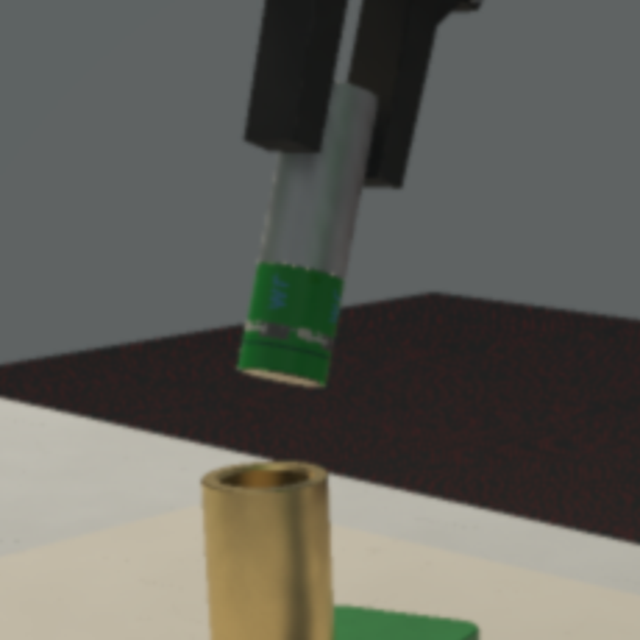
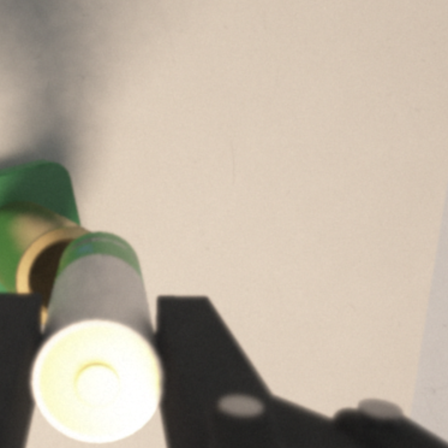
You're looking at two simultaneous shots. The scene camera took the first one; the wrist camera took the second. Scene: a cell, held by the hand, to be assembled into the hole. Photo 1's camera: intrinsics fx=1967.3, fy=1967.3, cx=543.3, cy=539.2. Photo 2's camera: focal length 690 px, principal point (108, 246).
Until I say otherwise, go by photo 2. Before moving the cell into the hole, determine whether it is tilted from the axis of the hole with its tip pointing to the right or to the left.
Right
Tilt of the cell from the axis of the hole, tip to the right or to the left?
Right
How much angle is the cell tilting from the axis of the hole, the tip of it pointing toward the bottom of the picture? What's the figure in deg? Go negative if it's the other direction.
-1
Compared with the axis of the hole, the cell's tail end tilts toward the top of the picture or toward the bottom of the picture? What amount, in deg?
1° down
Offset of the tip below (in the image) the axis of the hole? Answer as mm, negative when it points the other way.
-8.0
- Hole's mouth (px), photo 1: (264, 475)
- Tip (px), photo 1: (281, 377)
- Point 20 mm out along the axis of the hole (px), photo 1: (260, 395)
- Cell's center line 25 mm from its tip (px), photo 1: (300, 274)
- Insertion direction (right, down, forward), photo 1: [0.01, 0.96, 0.27]
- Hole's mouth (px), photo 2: (67, 278)
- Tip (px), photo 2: (99, 270)
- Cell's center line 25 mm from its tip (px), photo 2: (99, 299)
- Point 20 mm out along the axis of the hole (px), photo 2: (89, 295)
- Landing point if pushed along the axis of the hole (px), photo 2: (70, 251)
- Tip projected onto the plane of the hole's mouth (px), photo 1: (286, 481)
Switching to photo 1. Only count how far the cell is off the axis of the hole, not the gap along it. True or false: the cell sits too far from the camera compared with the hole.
False
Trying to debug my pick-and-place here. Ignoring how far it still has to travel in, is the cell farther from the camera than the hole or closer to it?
Closer
